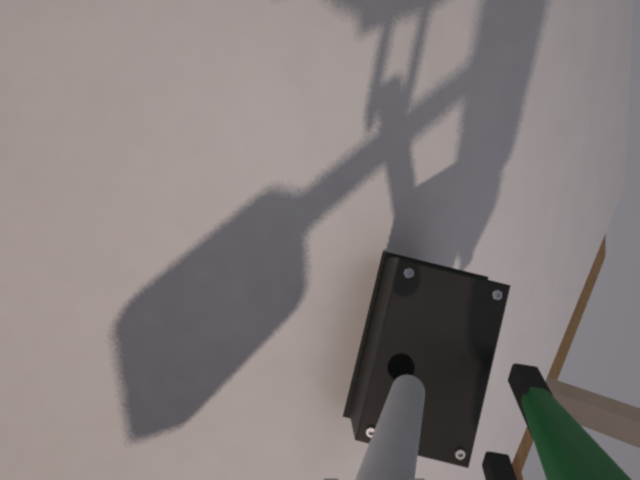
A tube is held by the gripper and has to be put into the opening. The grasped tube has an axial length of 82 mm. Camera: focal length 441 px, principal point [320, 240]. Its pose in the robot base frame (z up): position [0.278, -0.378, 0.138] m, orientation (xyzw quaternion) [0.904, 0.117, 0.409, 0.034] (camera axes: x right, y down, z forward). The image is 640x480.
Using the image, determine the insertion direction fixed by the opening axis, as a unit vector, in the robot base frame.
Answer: [0.75, 0.00, -0.66]
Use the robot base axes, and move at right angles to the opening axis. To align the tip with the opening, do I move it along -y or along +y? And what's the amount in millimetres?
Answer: -y, 0.4 mm
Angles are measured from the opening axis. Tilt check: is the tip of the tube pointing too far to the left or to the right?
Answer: right
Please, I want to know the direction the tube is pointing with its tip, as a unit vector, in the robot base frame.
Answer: [0.90, 0.06, -0.44]
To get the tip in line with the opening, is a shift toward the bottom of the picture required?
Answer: yes
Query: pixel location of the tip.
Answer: [408, 391]
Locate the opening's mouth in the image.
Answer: [401, 367]
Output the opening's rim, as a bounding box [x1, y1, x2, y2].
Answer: [388, 353, 415, 381]
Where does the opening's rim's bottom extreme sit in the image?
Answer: [401, 381]
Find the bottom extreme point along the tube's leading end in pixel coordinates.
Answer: [408, 408]
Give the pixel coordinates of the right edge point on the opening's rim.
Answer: [415, 367]
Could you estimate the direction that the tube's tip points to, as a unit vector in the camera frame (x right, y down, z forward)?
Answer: [0.27, 0.04, 0.96]
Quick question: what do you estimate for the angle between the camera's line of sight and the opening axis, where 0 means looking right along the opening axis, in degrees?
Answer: 17.7 degrees
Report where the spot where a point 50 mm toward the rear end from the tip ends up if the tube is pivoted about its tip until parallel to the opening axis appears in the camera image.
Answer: [453, 459]
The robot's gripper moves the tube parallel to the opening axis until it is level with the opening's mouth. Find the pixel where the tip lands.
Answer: [389, 363]
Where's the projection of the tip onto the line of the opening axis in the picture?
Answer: [423, 396]
